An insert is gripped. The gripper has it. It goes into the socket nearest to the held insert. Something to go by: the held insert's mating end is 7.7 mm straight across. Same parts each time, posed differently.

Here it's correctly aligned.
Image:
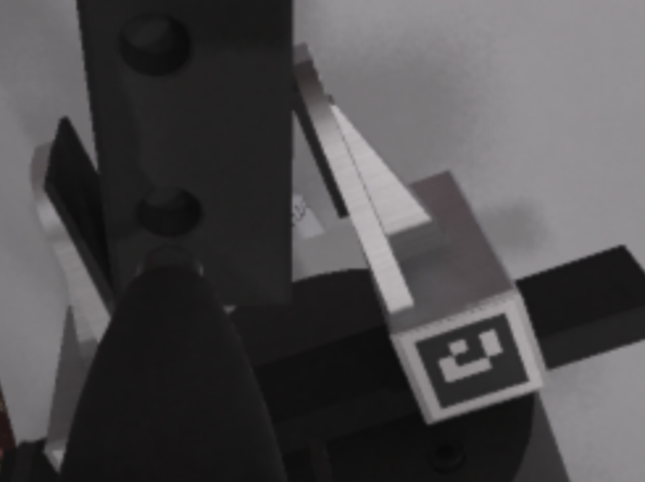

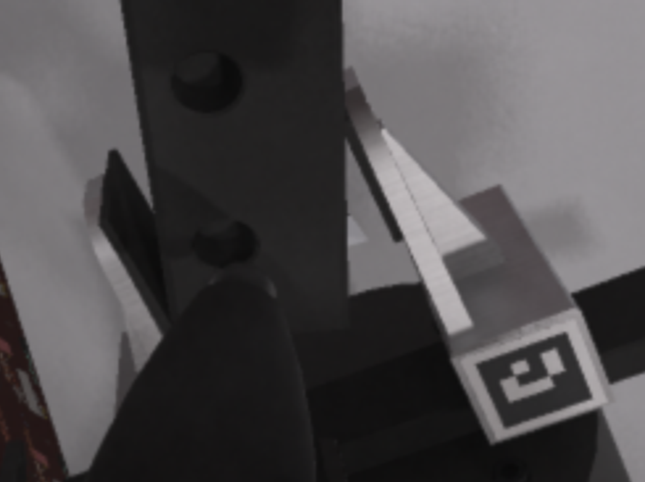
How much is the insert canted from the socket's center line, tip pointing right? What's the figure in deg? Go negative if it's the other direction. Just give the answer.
11

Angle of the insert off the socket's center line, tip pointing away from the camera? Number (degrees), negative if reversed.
5

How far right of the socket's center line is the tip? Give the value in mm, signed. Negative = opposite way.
2

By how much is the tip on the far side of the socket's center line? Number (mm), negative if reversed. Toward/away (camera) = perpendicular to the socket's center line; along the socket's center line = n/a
-2

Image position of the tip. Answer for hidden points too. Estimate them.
(243, 283)

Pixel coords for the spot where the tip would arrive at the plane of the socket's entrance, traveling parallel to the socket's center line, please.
(238, 236)

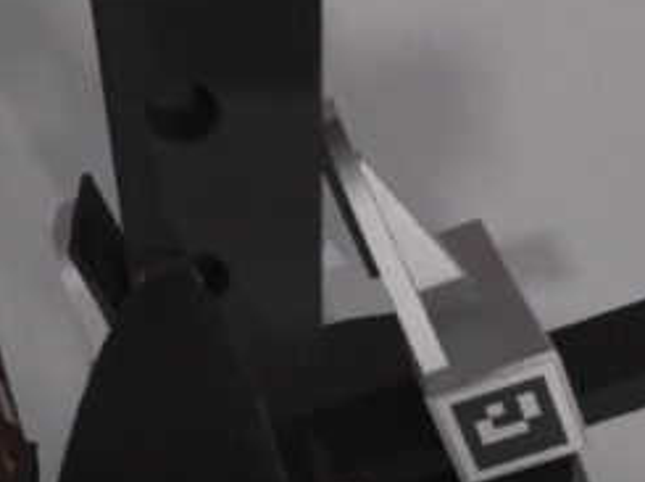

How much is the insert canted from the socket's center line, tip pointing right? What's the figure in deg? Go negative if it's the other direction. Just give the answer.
0

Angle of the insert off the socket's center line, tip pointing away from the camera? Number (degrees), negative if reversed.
2

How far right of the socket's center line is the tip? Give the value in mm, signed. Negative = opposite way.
-3

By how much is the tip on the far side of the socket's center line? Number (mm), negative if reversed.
-3

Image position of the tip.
(169, 276)

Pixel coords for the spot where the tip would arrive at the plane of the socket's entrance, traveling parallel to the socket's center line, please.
(169, 258)
